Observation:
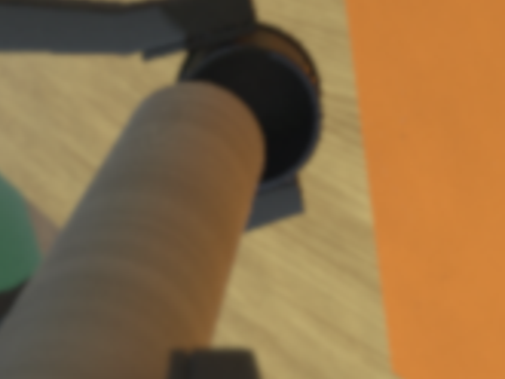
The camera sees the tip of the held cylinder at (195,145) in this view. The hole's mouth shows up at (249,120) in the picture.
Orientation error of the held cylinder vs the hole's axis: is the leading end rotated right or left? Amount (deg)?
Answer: Right, 7 degrees

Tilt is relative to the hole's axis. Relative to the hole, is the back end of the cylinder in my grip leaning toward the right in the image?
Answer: No

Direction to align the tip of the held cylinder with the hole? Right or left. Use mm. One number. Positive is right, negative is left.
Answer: 8.4

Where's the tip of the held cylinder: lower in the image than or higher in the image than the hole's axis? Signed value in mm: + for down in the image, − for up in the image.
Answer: 1.8

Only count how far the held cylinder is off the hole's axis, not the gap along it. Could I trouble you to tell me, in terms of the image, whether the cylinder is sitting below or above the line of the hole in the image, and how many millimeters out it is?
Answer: Below, 1.8 mm

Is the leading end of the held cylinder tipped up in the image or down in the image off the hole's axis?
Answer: Up

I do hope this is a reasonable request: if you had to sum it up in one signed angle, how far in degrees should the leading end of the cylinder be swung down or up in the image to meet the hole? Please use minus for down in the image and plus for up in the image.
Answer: -9°

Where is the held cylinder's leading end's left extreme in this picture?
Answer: (139,142)

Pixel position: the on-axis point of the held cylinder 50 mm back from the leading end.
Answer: (130,292)

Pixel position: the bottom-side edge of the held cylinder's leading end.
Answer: (196,197)

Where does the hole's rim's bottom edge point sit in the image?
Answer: (248,185)

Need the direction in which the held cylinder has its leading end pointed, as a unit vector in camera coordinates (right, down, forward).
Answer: [0.13, -0.43, 0.89]

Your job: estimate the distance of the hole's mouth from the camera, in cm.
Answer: 19.8 cm

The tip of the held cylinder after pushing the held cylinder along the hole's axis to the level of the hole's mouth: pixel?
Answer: (197,130)

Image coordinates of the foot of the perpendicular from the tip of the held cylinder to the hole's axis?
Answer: (250,133)
